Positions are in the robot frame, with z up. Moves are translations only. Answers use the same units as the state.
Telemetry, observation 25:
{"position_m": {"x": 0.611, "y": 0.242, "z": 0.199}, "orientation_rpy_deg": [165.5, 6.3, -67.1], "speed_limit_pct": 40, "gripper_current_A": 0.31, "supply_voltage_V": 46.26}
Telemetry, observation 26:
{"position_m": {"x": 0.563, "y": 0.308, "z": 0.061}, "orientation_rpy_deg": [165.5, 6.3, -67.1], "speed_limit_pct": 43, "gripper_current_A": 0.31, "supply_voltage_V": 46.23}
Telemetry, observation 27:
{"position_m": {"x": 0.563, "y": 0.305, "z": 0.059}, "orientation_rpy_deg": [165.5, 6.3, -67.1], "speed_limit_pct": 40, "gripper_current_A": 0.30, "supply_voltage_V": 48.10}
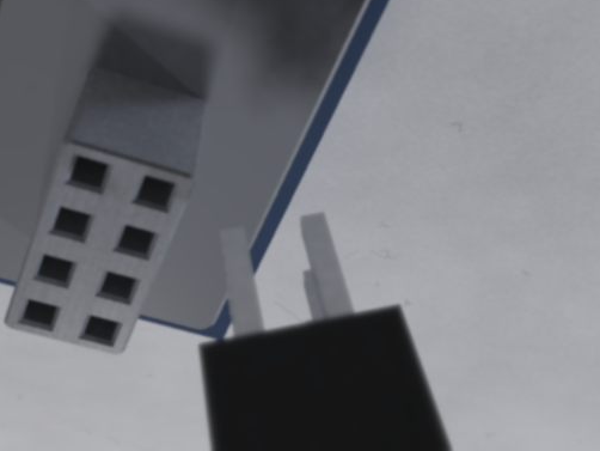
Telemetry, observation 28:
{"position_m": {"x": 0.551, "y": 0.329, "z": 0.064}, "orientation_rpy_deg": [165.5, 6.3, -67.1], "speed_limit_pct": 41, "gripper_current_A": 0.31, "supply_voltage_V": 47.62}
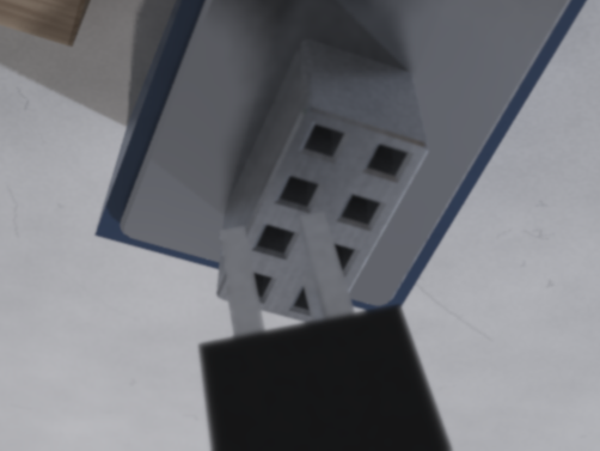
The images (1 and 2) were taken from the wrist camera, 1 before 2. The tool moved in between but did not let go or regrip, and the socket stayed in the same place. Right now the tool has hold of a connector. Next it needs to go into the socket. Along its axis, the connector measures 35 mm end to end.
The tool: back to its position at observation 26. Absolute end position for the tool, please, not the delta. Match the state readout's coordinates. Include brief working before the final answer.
Now at {"x": 0.551, "y": 0.329, "z": 0.064}
Move by {"x": 0.012, "y": -0.021, "z": -0.003}
x: 0.551 + 0.012 = 0.563
y: 0.329 - 0.021 = 0.308
z: 0.064 - 0.003 = 0.061
Answer: {"x": 0.563, "y": 0.308, "z": 0.061}
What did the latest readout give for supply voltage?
47.62 V
